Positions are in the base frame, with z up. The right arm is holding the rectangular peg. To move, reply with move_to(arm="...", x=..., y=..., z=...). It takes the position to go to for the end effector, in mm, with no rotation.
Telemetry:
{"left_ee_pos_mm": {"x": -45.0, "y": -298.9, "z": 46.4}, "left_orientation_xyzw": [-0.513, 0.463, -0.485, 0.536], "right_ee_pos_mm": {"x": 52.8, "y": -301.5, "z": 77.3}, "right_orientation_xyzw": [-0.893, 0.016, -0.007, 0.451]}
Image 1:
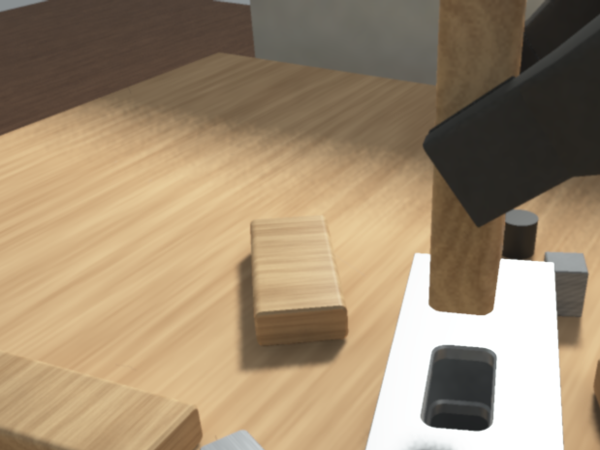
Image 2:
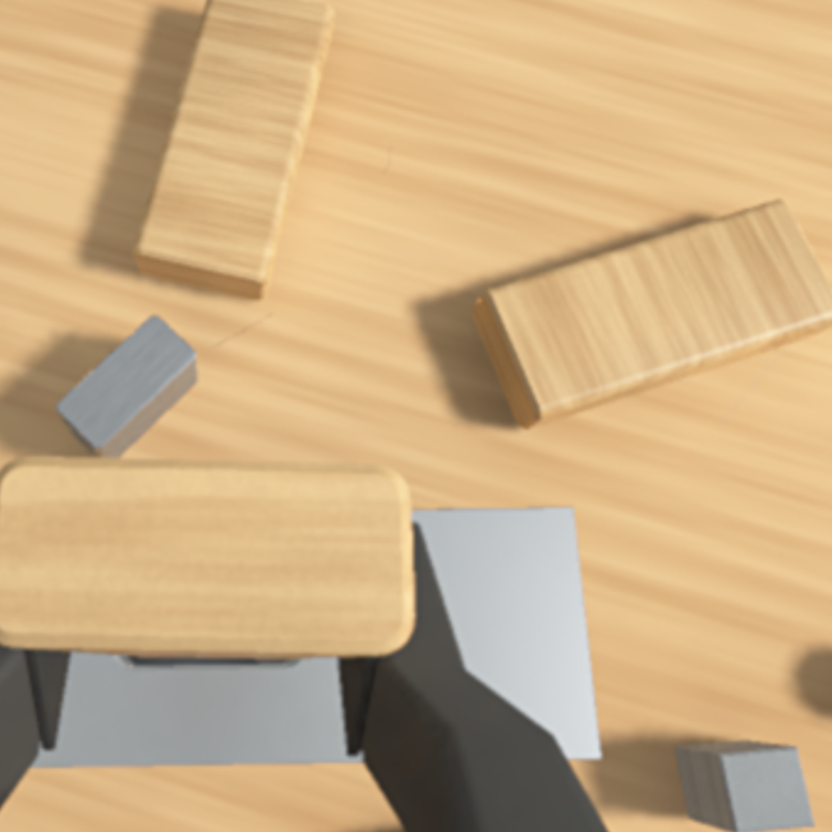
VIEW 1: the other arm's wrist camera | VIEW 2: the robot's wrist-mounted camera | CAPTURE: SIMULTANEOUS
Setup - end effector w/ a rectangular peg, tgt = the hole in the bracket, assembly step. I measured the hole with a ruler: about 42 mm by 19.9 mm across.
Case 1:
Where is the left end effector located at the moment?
{"x": -45.0, "y": -298.9, "z": 46.4}

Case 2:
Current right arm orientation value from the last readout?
[-0.893, 0.016, -0.007, 0.451]

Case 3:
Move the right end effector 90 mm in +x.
move_to(arm="right", x=142.8, y=-301.5, z=77.3)
